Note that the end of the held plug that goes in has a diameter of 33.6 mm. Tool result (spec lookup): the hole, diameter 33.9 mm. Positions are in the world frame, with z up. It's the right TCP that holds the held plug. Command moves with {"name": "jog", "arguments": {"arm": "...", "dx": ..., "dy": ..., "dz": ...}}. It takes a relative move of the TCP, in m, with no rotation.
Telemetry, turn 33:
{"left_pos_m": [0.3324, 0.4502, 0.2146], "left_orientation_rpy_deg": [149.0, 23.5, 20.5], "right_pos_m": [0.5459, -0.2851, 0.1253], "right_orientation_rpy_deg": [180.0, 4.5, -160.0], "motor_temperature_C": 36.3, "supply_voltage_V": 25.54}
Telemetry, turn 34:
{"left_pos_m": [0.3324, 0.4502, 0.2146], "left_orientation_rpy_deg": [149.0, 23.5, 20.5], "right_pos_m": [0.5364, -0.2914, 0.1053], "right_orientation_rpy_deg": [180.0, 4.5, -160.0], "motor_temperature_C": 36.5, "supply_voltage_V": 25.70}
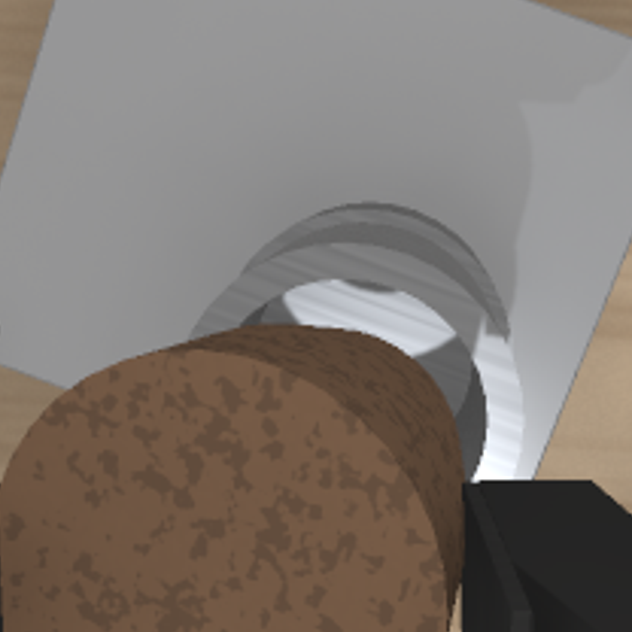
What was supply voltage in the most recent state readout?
25.70 V
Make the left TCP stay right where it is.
{"name": "jog", "arguments": {"arm": "left", "dx": 0.0000, "dy": 0.0000, "dz": 0.0000}}
